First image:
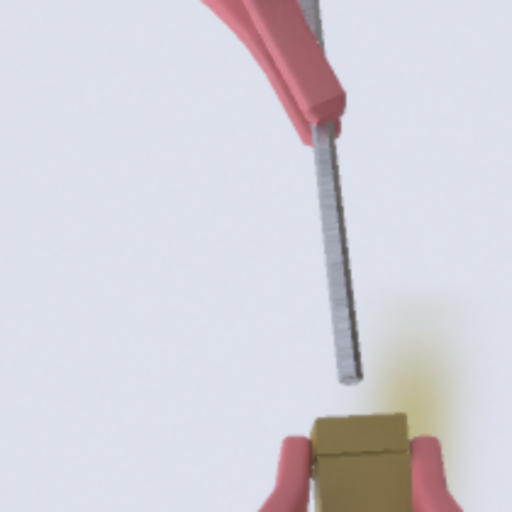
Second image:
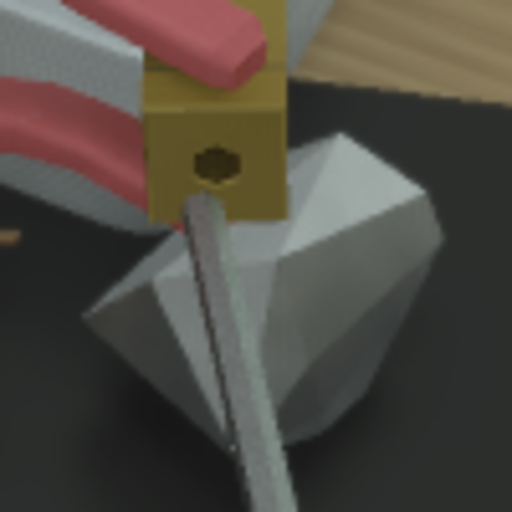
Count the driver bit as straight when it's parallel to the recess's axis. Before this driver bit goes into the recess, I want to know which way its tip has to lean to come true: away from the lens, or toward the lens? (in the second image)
Toward the lens
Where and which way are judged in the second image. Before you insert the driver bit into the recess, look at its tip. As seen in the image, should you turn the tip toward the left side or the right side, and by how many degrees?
The right side, 9.6 degrees
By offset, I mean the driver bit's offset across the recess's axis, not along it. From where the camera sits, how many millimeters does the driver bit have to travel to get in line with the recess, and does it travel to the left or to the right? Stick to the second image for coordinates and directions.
1.3 mm, to the right
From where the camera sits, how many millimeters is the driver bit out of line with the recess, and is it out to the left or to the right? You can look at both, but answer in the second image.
1.3 mm, to the left
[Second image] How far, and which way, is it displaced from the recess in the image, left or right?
1.3 mm left
